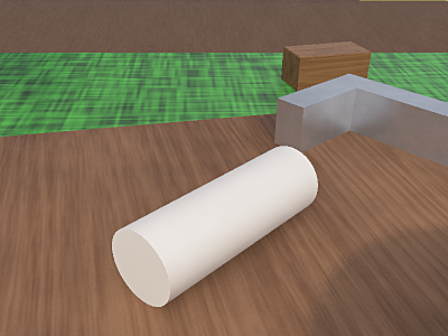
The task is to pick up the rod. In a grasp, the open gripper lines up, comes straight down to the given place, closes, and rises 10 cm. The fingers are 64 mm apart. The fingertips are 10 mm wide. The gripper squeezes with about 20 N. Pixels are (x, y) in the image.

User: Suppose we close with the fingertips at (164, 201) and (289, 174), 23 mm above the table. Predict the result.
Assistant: A finger hits the rod on the way in.
